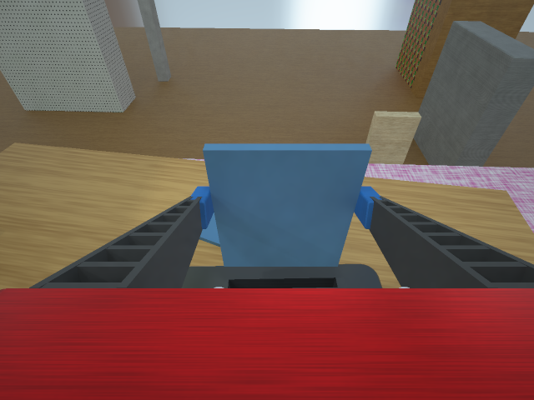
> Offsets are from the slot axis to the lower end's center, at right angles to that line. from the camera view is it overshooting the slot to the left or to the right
to the left

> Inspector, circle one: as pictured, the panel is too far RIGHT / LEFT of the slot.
Left

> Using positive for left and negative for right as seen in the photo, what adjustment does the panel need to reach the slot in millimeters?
-1.9 mm

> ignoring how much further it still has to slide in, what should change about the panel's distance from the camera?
make it closer
